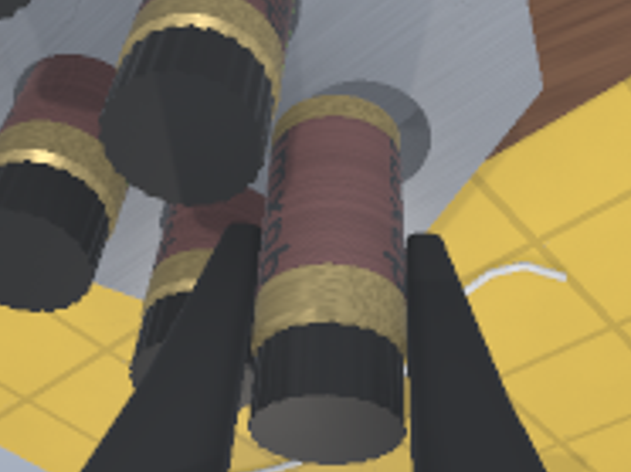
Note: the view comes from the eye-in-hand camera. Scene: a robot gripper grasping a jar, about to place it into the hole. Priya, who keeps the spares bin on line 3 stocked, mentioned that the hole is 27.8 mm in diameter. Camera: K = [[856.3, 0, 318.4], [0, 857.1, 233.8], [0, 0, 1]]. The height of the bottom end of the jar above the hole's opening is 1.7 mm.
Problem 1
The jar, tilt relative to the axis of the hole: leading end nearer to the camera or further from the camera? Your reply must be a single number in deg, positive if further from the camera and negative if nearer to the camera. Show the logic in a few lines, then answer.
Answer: If it were straight, the jar would be seen about 36° from end-on
It's seen about 45° from end-on
Its back end leans 45 - 36 = 9° further from the camera, so its leading end points nearer to the camera
=> -9
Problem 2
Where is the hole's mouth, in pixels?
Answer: [360, 140]
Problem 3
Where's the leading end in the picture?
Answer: [336, 135]
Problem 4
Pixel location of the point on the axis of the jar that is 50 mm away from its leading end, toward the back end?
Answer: [329, 360]
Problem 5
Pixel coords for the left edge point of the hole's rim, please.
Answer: [290, 137]
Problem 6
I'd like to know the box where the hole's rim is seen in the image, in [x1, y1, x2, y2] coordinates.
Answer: [290, 80, 431, 194]
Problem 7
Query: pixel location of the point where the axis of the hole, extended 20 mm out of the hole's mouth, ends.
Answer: [358, 206]
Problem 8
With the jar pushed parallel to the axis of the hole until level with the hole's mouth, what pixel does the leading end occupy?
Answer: [336, 130]
